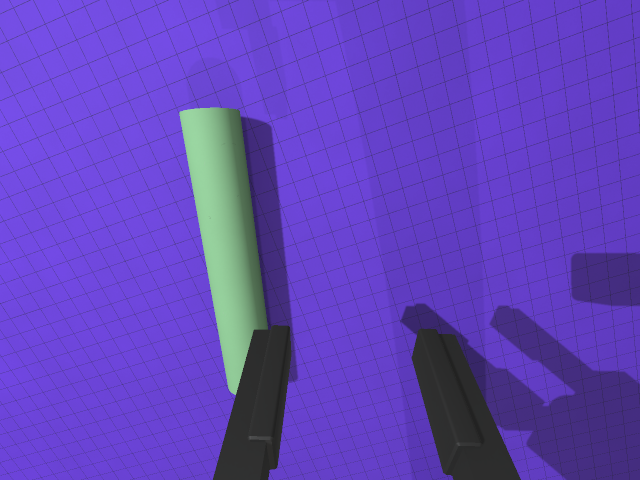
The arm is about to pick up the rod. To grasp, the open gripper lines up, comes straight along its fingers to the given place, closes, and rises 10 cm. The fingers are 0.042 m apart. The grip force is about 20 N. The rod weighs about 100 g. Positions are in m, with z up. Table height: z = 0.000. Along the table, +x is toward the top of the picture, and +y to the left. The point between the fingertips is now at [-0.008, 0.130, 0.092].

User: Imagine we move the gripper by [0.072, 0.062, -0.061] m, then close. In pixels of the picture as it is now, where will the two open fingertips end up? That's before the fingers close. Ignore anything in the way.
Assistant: [170, 130] and [259, 131]

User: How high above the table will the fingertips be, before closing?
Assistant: 0.032 m

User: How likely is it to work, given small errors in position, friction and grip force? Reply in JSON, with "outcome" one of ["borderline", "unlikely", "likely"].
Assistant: {"outcome": "unlikely"}
